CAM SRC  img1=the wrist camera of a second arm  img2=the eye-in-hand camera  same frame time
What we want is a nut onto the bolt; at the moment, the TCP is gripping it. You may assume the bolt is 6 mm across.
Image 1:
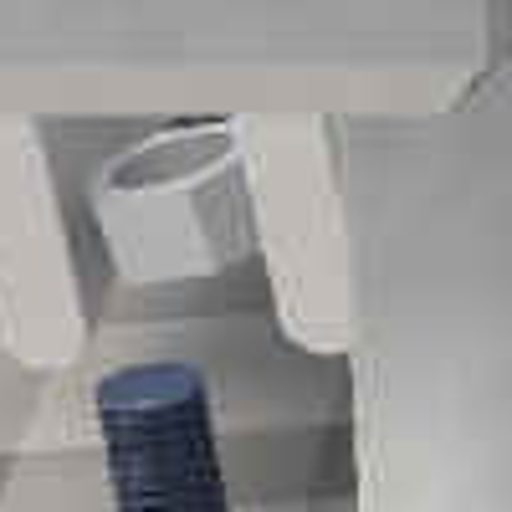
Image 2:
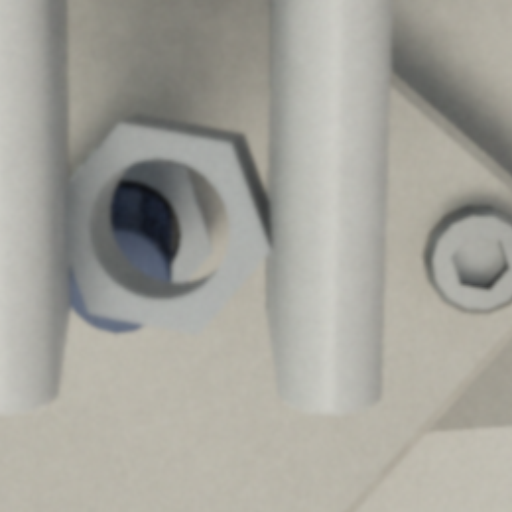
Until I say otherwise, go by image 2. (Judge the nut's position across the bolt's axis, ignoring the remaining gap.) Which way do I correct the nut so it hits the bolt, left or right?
left
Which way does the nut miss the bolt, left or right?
right
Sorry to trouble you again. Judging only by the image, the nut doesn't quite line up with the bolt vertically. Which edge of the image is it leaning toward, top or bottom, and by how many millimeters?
Top, 4.4 mm
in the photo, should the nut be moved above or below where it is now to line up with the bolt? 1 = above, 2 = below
2
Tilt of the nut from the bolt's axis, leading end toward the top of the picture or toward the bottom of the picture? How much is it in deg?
Up, 0.2°
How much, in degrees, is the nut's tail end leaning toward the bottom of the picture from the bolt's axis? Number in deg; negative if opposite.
0.2
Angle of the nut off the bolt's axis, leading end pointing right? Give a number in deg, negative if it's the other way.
9.4
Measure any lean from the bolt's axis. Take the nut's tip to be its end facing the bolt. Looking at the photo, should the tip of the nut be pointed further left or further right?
It should be pointed further left.
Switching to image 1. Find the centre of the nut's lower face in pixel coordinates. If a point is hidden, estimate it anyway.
[203, 245]
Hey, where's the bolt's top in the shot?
[147, 382]
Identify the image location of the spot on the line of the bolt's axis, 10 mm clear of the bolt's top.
[113, 211]
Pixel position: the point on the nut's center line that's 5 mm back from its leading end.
[172, 162]
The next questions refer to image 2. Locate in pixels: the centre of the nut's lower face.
[176, 215]
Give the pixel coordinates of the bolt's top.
[117, 280]
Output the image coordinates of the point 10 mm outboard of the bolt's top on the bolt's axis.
[111, 313]
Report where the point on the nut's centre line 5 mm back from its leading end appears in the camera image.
[159, 229]
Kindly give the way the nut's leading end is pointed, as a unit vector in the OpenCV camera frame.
[0.17, -0.11, 0.98]
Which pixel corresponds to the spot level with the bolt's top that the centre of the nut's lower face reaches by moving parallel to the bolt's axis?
[176, 200]
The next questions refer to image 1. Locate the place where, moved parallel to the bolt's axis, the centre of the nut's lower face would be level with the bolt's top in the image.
[223, 346]
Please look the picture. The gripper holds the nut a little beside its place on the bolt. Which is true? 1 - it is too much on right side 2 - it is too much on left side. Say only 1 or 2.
1
